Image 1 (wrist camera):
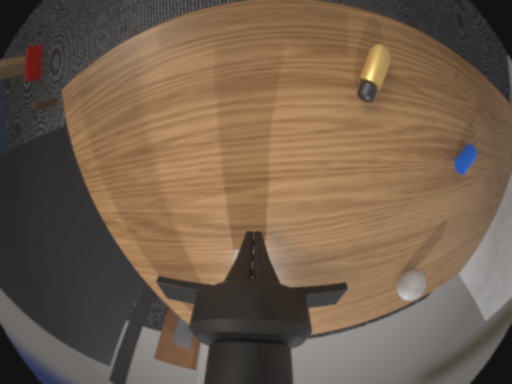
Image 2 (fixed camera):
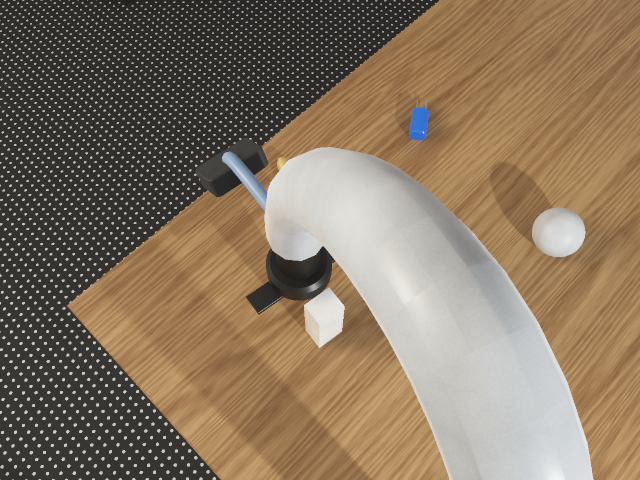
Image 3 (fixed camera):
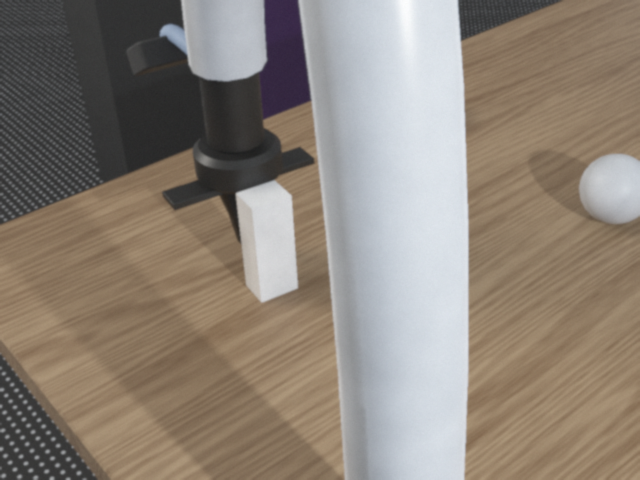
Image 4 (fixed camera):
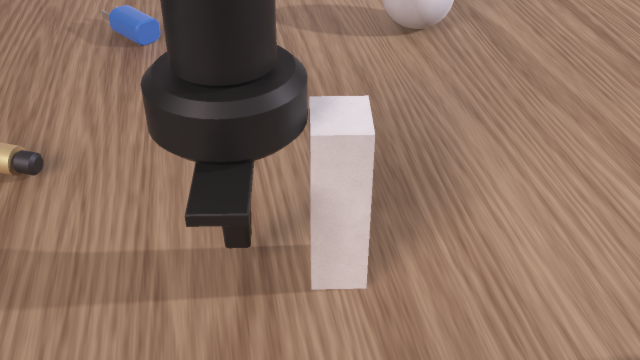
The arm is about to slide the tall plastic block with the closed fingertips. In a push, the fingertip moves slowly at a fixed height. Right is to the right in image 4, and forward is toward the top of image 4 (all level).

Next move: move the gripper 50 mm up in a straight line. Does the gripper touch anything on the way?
No
